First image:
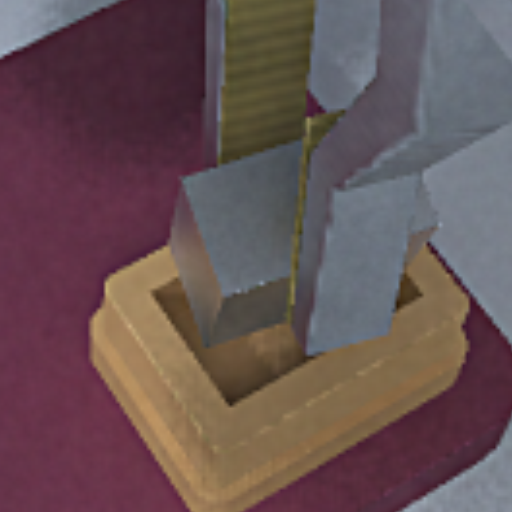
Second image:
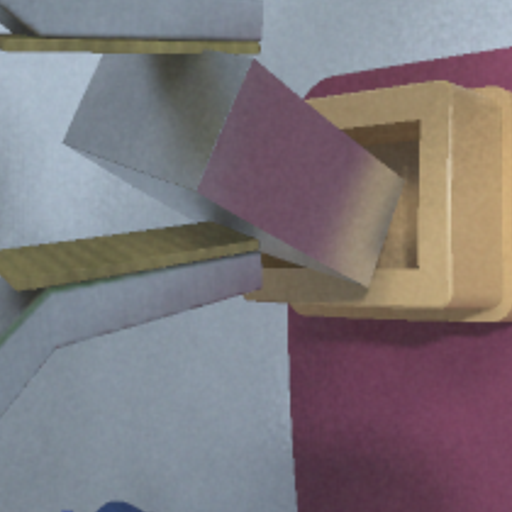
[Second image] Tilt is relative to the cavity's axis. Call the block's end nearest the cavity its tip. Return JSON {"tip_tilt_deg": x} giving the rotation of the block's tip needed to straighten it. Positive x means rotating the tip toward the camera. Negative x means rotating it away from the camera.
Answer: {"tip_tilt_deg": 6}

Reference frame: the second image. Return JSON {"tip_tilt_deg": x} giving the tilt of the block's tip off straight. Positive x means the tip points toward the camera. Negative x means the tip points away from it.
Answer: {"tip_tilt_deg": -6}

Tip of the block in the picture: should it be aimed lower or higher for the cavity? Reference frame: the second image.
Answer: higher

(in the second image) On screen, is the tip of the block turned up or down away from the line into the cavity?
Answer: down

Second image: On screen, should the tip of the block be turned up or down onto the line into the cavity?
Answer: up

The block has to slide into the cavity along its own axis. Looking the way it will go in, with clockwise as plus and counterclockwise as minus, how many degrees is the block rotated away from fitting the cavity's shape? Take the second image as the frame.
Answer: +12°

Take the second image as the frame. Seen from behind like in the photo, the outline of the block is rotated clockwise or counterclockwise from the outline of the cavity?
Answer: clockwise

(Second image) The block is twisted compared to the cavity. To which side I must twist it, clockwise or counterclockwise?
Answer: Counterclockwise

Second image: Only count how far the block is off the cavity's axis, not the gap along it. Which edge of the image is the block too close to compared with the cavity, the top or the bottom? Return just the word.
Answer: bottom

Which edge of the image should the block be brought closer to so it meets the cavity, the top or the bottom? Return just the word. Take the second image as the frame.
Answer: top

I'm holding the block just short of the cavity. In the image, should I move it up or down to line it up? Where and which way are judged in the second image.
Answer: up
